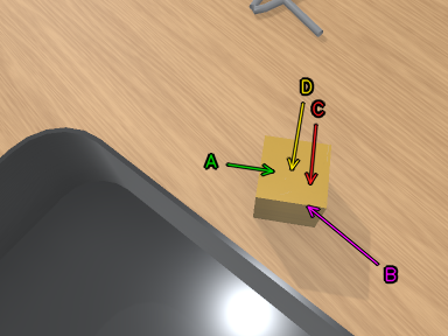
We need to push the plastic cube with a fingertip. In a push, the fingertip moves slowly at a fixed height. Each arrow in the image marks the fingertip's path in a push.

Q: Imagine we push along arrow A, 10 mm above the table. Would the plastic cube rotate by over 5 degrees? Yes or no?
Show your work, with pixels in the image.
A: The push goes from (227, 164) to (272, 171).
In the image, it goes mostly right.
The center of mass is at (290, 182). Projected to the push's height, it's at (288, 188).
The push's line passes above the center of mass.
Pushing right, above the center of mass, turns it clockwise.
Answer: Yes
